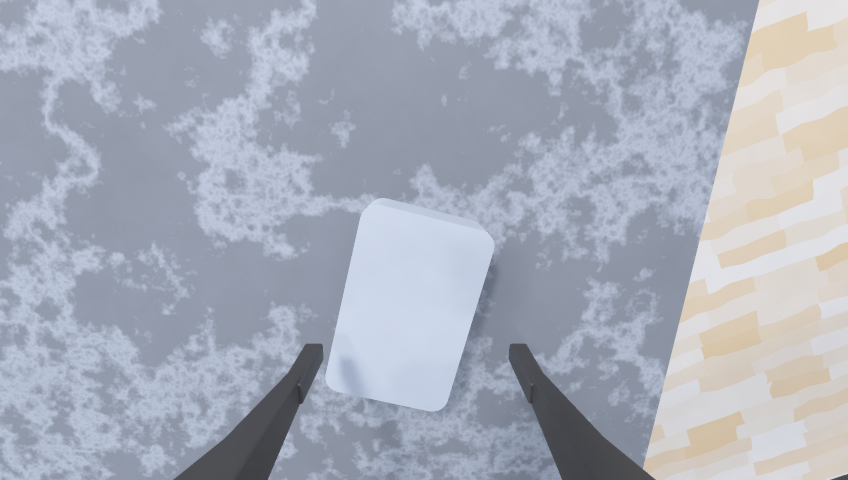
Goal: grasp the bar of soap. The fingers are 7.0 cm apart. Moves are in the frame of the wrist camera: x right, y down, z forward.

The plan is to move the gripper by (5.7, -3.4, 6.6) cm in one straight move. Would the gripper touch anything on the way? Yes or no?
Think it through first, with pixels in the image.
Path of the gripper's tip: (416, 351) to (519, 254)
Height above the table: 5.0 cm to -2.0 cm
After 3.3 cm, a finger hits the bar of soap at (369, 302).
Answer: Yes

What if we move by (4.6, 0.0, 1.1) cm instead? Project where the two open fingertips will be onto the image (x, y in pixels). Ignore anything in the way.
(443, 343) and (613, 343)

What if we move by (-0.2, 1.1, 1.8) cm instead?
(329, 365) and (493, 365)
